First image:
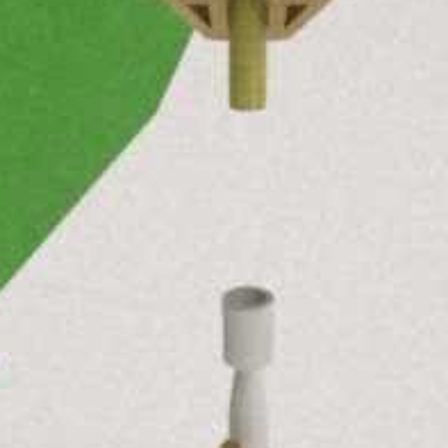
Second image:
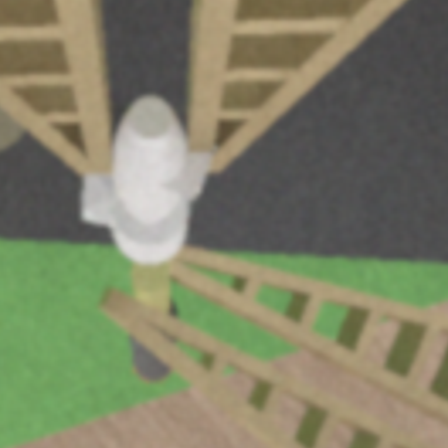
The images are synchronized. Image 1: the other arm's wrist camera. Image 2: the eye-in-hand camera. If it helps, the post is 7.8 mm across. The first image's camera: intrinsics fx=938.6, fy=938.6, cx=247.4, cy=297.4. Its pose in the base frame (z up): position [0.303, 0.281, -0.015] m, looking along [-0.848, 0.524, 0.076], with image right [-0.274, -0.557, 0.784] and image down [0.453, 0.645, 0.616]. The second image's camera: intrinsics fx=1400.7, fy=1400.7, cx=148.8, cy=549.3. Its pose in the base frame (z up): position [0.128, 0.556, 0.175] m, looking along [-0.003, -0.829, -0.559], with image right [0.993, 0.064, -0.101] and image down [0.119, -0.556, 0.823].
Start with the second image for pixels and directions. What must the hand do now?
It's lined up and straight, so slide it straight on.
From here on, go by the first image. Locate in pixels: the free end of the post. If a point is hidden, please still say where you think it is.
(247, 105)
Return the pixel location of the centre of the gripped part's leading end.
(248, 297)
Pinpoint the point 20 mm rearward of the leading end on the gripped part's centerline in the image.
(248, 371)
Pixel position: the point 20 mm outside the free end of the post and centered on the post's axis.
(247, 196)
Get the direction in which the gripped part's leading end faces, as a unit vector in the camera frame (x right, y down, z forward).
[0.00, -0.89, -0.46]
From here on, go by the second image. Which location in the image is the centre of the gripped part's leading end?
(149, 227)
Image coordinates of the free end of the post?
(150, 273)
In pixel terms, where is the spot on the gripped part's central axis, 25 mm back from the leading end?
(149, 192)
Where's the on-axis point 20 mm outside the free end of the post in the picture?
(150, 254)
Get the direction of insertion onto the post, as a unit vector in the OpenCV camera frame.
[0.01, -0.02, 1.00]
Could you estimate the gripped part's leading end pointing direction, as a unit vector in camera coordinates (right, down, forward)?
[0.00, -0.03, 1.00]
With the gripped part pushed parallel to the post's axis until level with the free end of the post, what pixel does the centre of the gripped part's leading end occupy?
(150, 273)
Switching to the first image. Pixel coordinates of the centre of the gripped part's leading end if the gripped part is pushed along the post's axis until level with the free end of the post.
(248, 106)
